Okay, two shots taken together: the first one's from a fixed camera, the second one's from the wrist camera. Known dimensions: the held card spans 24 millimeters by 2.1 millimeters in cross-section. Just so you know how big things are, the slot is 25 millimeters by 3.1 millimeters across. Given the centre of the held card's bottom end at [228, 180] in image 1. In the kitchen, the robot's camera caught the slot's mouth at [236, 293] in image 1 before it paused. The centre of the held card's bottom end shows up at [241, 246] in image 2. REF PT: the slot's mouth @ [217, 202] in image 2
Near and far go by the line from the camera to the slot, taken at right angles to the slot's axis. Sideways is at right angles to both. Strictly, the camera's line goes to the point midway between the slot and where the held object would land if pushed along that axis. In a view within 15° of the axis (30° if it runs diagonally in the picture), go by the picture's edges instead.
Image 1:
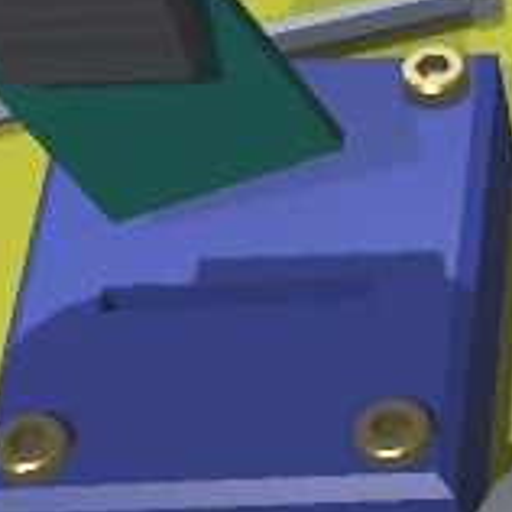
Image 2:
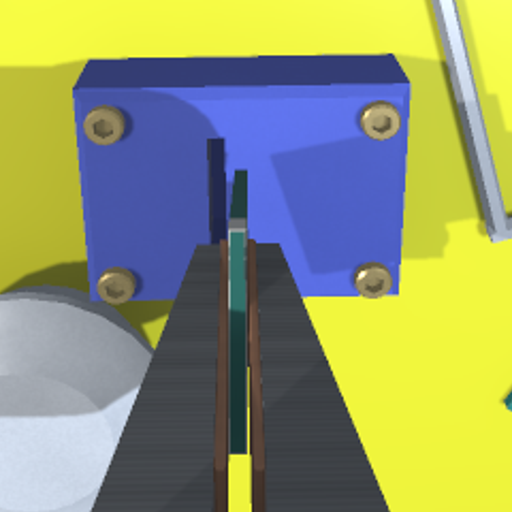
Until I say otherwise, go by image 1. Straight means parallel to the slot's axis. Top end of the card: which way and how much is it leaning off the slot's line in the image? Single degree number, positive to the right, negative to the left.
-20°

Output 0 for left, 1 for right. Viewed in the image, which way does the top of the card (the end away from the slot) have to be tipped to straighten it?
1
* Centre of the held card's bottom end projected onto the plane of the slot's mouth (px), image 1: [253, 261]

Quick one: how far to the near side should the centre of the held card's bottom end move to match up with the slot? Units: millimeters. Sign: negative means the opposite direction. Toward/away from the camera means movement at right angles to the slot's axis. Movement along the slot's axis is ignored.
3.5

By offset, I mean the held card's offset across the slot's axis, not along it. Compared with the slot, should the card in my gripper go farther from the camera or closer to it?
It should go closer to the camera.
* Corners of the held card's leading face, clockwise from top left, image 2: [234, 169], [247, 169], [248, 325], [235, 325]
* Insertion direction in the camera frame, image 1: [0.03, 0.61, 0.79]
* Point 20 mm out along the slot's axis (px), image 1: [185, 132]
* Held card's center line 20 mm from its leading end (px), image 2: [239, 297]
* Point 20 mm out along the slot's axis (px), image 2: [213, 285]

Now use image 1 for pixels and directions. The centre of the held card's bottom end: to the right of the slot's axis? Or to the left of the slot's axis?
Right

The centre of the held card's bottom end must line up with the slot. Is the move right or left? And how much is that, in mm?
2.3 mm left
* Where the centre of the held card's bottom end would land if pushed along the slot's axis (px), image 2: [240, 207]
